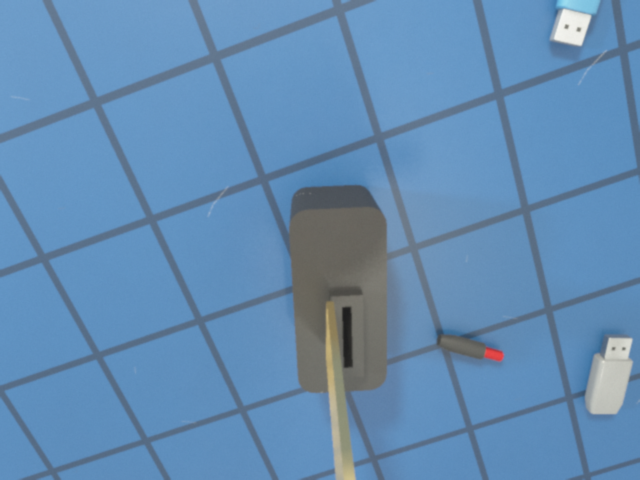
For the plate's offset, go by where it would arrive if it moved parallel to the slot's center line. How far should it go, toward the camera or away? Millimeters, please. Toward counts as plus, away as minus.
-6 mm
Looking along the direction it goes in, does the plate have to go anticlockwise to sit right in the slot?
Yes
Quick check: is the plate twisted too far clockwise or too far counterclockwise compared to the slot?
clockwise
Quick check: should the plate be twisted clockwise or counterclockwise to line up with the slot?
counterclockwise
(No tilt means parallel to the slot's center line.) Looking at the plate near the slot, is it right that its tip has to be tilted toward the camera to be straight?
No
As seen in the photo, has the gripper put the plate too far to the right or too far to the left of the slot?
It has put it too far to the left.
